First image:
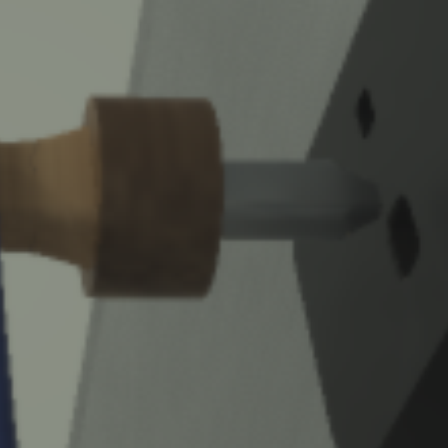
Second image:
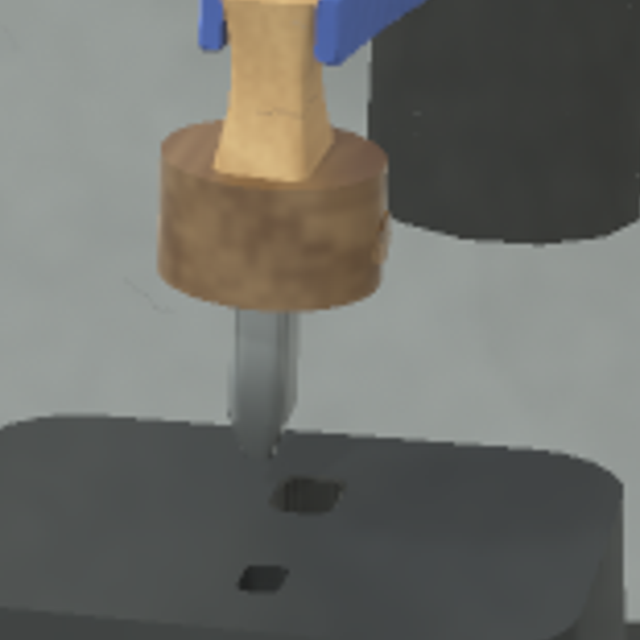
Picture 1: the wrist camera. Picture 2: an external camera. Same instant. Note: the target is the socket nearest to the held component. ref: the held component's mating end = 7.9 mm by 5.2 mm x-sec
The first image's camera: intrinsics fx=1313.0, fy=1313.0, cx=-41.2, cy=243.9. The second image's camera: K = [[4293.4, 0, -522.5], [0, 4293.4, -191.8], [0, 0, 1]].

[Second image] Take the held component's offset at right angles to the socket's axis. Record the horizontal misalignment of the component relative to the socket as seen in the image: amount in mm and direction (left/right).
4 mm left
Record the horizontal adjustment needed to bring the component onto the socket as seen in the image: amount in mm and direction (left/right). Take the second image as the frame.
4 mm right
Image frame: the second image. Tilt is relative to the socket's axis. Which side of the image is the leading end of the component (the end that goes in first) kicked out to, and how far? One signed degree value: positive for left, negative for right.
4°
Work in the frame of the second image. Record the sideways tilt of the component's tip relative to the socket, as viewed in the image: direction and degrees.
Left, 4°
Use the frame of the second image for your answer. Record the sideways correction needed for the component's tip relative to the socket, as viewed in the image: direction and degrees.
Right, 4°
